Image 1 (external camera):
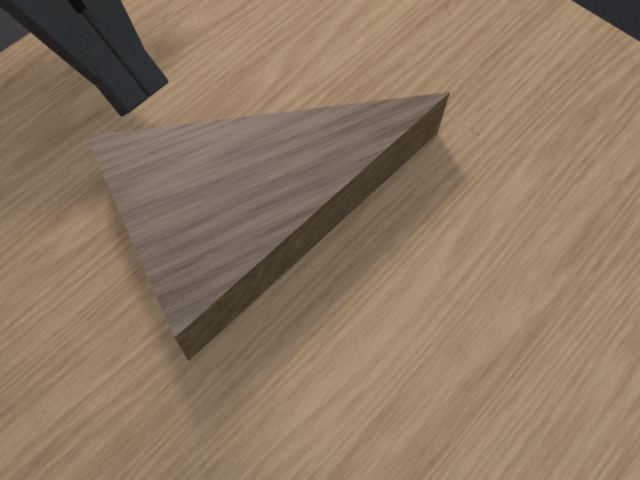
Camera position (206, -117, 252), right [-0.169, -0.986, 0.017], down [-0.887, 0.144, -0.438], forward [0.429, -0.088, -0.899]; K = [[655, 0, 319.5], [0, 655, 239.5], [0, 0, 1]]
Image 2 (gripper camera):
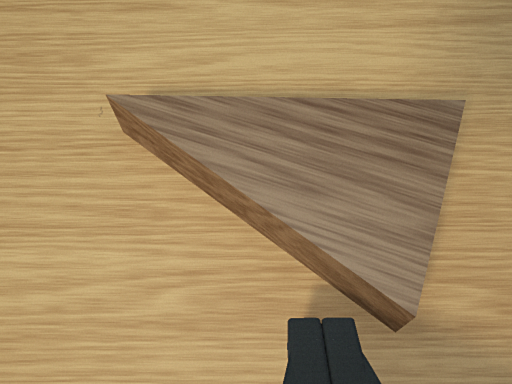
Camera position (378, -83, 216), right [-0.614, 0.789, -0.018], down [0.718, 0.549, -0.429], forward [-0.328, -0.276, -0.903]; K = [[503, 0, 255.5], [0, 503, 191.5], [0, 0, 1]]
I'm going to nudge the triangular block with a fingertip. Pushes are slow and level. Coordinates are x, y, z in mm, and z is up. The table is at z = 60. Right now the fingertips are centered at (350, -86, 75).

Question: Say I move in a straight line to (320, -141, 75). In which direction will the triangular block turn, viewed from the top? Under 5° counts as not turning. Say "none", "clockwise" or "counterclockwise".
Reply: clockwise

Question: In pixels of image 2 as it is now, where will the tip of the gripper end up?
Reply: (232, 151)

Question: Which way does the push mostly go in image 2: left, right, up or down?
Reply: up

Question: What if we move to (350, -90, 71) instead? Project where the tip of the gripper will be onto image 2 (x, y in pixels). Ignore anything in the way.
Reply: (305, 326)

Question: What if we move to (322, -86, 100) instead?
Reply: (394, 224)
